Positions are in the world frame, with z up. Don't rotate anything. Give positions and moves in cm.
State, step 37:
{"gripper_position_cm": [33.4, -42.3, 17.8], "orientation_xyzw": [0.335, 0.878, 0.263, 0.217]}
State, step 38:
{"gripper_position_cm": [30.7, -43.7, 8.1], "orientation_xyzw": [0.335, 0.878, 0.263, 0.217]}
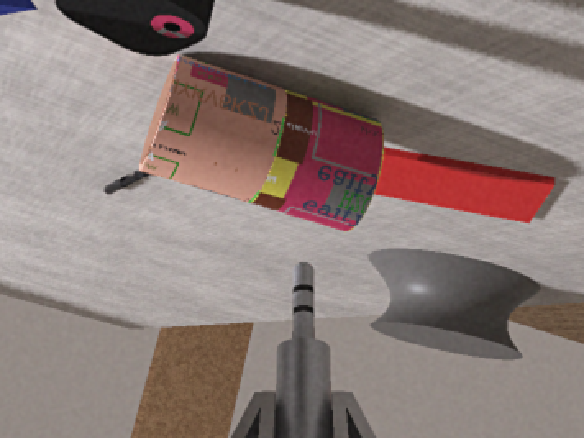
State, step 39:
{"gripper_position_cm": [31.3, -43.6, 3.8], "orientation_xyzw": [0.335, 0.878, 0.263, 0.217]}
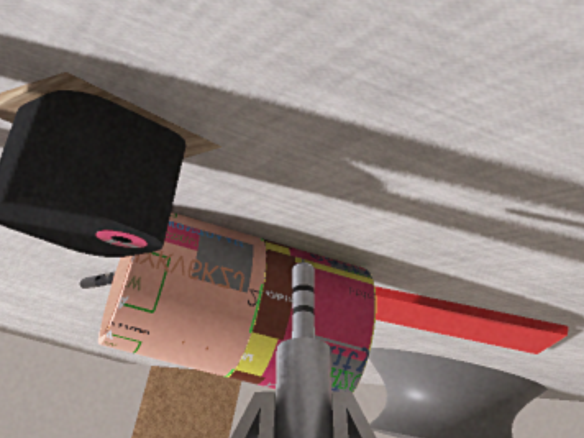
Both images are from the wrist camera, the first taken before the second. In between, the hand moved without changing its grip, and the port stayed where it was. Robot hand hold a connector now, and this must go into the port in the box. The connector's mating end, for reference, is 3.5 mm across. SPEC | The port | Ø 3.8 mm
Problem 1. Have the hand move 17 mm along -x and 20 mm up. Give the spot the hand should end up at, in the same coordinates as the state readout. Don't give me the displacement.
[29.6, -43.6, 5.8]
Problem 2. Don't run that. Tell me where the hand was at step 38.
[30.7, -43.7, 8.1]
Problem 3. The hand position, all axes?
[31.3, -43.6, 3.8]
